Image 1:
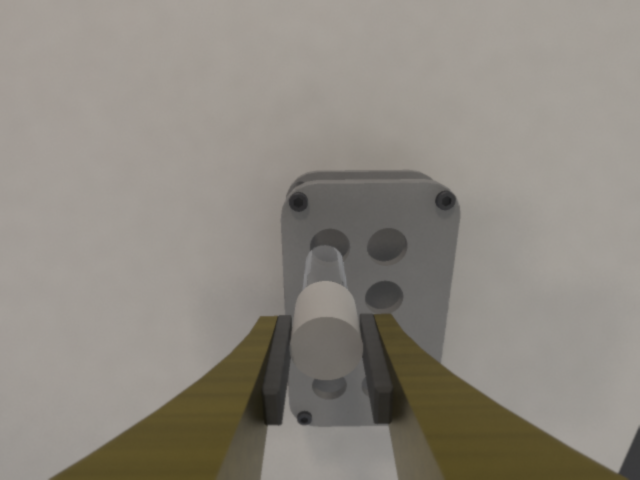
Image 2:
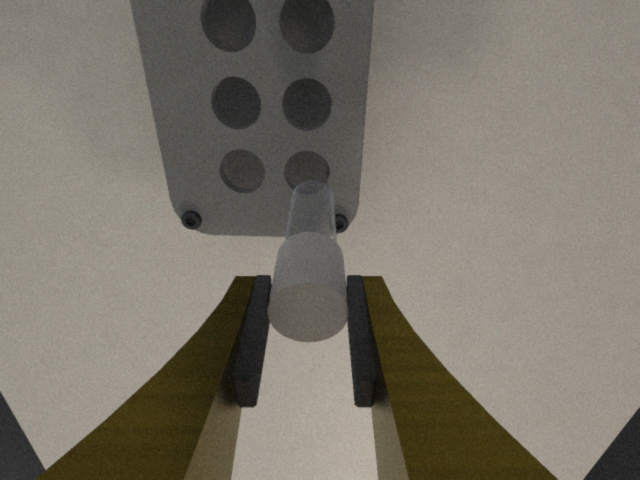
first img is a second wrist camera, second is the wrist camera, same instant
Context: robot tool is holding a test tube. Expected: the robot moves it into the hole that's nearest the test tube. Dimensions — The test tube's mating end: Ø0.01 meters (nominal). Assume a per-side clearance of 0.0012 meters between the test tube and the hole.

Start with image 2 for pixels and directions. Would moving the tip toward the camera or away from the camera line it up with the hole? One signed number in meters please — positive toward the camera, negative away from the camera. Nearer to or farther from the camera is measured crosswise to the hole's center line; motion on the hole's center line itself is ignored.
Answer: 0.001

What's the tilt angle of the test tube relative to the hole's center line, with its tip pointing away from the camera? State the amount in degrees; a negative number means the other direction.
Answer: -2

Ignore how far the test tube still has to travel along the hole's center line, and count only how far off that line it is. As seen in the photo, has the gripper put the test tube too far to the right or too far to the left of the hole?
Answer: It has put it too far to the right.

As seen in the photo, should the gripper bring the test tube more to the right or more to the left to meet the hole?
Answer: It should bring it more to the left.

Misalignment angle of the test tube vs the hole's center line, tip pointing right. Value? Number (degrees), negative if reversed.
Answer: -1
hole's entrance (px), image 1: (329, 247)
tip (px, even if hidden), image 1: (324, 261)
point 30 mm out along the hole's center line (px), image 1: (335, 296)
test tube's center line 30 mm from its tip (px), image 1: (325, 319)
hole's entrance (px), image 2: (307, 173)
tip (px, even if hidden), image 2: (312, 197)
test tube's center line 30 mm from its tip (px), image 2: (309, 274)
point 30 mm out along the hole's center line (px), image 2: (299, 224)
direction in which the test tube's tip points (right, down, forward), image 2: [0.00, -0.53, 0.85]
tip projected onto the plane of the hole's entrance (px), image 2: (314, 178)
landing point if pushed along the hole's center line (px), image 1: (323, 244)

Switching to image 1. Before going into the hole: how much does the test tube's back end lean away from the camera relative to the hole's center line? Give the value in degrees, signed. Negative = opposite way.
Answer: -2

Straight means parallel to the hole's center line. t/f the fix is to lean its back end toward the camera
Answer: false

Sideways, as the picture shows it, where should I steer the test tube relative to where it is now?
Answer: Further right

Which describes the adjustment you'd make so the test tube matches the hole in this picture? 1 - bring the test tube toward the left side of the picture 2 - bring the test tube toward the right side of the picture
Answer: 2
